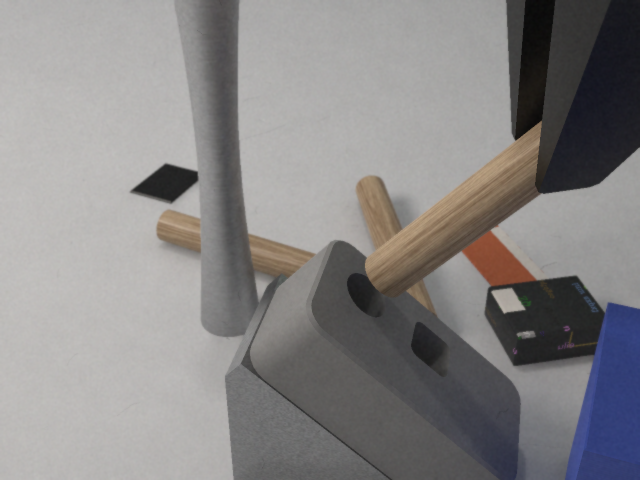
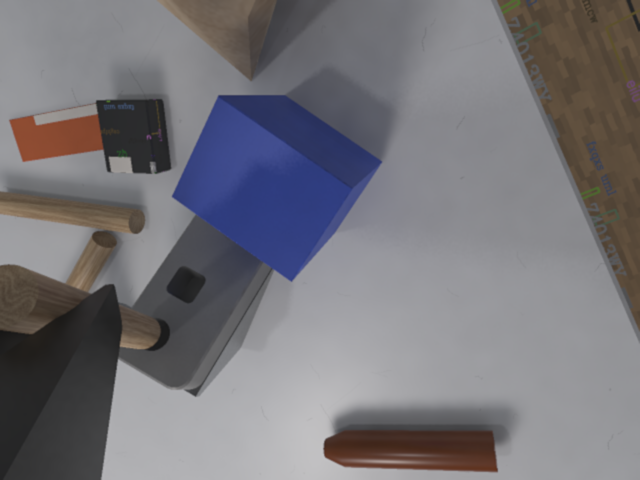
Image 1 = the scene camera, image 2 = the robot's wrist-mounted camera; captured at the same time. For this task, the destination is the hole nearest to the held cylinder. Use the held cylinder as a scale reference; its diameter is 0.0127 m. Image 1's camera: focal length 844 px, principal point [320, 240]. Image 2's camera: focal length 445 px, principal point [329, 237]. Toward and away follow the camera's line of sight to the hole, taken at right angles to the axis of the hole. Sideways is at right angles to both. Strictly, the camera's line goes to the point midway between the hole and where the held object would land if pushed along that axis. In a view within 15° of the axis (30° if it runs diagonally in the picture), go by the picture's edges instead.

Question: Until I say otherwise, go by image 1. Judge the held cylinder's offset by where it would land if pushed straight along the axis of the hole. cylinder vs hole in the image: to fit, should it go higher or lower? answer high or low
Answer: low

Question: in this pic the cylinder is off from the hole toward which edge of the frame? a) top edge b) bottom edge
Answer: a

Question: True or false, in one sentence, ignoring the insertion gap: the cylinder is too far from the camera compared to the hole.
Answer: True, it is too far from the camera.

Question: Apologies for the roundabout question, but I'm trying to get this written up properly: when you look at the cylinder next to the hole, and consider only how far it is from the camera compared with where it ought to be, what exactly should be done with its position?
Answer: Move it closer to the camera

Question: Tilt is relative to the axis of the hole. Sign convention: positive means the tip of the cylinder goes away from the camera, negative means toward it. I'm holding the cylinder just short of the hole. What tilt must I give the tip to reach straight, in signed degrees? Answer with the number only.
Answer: -2.9
